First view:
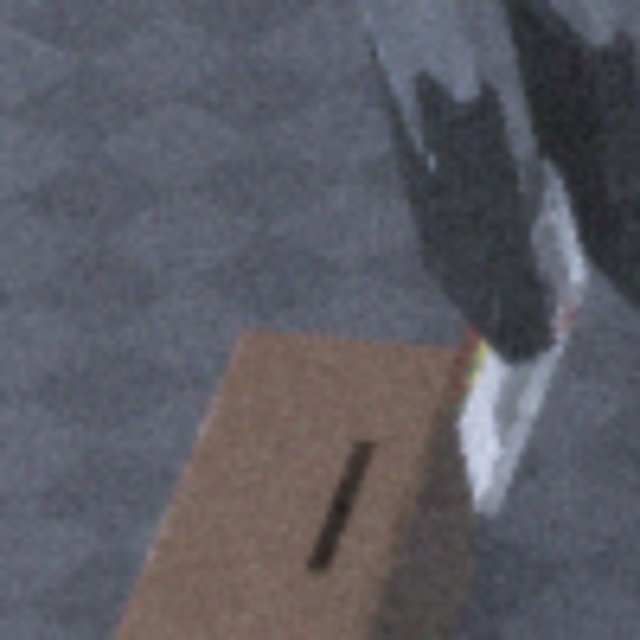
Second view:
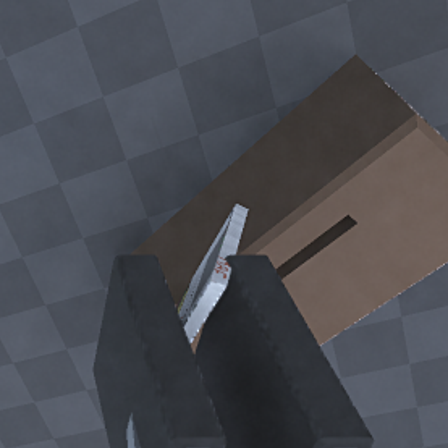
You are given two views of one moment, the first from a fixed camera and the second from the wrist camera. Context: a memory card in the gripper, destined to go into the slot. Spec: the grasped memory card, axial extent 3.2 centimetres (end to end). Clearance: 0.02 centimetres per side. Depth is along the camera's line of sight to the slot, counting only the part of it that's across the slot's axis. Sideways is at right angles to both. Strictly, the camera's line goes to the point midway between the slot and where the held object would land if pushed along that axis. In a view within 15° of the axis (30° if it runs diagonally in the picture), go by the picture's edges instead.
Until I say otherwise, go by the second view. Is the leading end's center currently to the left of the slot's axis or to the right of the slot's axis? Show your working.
Leading end at (207, 265), slot at (291, 264)
Gap along the axis ≈ 3.9 mm
Pushed straight in, it lands at (204, 253)
Its miss has a component of 78.5 px to the left
Scale that way ≈ 6.12 px/mm
Offset = 78.5 / 6.12 = 12.8 mm
Answer: Left
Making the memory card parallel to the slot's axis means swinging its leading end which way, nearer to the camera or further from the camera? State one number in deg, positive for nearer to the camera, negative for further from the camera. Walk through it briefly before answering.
Leading end at (207, 265)
20 mm back along its center line: (189, 315)
If it were straight, that would be at (226, 337)
The difference has a component of 27.8 px nearer to the camera
At about 5.26 px/mm, that's 27.8 / 5.26 = 5.3 mm
Its tail end leans asin(5.3 / 20) = 15° that way, so its leading end points further from the camera
Answer: +15
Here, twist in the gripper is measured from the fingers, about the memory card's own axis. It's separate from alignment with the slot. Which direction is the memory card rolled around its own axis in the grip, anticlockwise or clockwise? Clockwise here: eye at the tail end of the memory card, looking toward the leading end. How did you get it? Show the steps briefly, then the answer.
Across its leading end, its midline runs from (201, 262) to (212, 267)
Square in the fingers, that would run from (200, 264) to (213, 266)
So it's rolled about 18° clockwise
Answer: Clockwise
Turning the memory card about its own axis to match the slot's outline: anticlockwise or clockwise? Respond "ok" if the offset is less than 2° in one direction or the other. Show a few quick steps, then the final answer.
Across its leading end, its midline runs from (201, 262) to (212, 267)
Matched to the slot, that would run from (202, 260) to (211, 269)
So it's rolled about 20° anticlockwise
Answer: Clockwise
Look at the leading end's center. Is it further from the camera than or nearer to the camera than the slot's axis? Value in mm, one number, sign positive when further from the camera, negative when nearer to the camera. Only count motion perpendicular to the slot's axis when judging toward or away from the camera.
-8.0
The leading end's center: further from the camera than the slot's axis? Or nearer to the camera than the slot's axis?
Nearer
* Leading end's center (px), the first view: (471, 445)
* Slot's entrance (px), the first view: (342, 505)
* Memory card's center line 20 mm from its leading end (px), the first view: (527, 301)
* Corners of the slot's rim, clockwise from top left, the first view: (355, 439), (377, 441), (327, 573), (305, 570)
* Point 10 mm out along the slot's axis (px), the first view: (338, 430)
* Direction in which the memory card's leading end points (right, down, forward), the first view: [-0.27, 0.71, 0.65]
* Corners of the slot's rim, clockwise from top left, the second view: (231, 302), (348, 214), (358, 223), (240, 309)
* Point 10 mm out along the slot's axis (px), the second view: (306, 298)
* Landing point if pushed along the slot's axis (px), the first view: (472, 474)
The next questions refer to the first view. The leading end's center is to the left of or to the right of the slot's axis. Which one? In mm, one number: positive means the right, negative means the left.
+14.4
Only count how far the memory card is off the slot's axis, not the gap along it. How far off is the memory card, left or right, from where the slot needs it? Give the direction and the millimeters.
14.4 mm right
